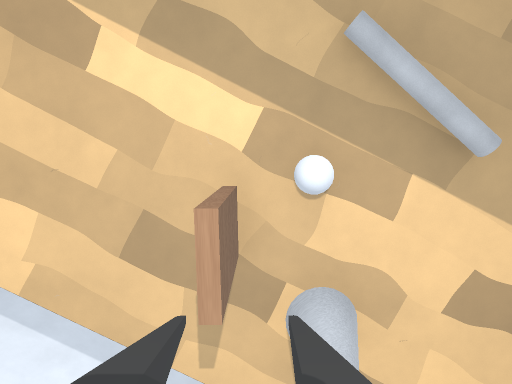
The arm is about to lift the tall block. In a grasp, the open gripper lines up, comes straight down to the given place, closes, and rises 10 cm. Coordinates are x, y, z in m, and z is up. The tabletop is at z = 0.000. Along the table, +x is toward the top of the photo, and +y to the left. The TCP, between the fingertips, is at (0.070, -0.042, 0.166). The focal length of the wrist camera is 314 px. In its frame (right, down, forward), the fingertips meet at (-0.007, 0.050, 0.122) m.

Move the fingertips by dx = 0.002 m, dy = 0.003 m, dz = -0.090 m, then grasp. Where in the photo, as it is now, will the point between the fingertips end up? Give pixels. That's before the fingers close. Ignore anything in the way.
(242, 246)

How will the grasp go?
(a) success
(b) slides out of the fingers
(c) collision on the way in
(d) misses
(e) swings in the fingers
c

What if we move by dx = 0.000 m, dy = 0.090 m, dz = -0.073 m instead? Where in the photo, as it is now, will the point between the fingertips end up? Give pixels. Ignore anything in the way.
(102, 257)

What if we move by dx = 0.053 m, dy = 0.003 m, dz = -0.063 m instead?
(239, 173)

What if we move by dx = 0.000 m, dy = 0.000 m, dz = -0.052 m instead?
(244, 270)

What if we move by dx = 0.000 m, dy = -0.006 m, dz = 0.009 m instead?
(252, 332)

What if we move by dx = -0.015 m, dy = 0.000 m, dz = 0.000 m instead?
(237, 354)

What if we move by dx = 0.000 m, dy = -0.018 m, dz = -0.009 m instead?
(282, 308)

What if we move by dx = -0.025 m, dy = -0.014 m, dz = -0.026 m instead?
(270, 340)

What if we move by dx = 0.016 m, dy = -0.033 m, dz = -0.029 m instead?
(312, 256)
